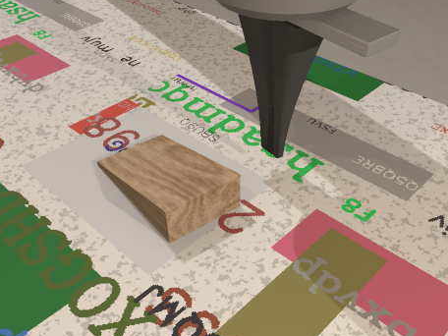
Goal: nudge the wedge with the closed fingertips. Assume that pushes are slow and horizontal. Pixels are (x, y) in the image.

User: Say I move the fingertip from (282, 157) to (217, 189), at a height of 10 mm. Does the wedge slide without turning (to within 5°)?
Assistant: No.

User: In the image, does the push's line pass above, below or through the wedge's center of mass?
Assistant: Below it
